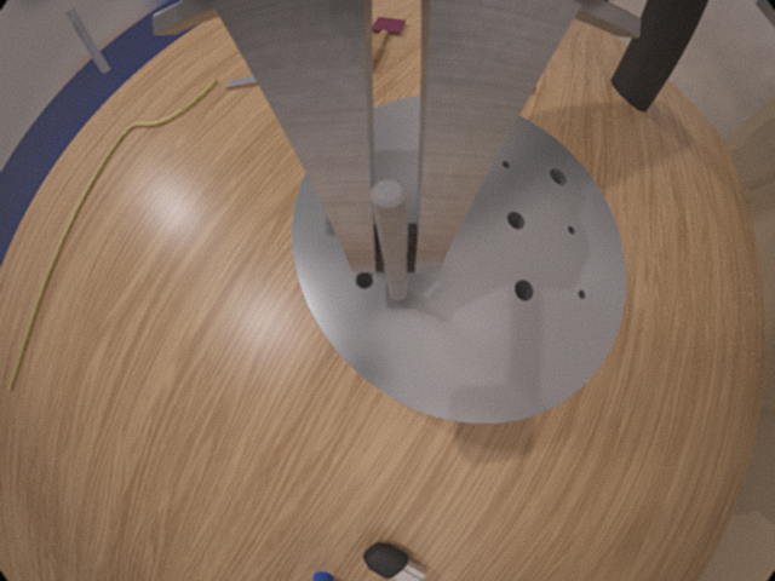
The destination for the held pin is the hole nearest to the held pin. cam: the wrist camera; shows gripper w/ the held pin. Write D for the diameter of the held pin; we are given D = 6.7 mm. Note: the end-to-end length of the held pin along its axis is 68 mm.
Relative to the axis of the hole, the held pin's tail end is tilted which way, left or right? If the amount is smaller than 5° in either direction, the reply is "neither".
Left
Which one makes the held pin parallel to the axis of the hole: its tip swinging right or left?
Left
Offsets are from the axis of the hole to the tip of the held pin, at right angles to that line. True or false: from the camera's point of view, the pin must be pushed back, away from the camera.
True
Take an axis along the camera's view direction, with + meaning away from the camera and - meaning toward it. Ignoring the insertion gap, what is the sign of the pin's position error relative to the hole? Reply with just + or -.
-
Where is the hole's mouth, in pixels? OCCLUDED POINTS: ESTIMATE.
[364, 279]
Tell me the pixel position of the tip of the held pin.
[398, 293]
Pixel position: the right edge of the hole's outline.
[373, 281]
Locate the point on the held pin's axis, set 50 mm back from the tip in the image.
[392, 233]
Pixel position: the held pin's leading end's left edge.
[392, 292]
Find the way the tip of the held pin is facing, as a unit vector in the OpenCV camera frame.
[0.06, 0.29, 0.96]
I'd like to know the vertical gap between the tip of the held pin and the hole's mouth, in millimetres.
0.4 mm
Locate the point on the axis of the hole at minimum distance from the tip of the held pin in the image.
[364, 279]
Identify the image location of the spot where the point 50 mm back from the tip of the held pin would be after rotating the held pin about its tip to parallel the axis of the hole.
[421, 239]
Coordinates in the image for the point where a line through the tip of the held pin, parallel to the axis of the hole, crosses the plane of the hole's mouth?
[398, 293]
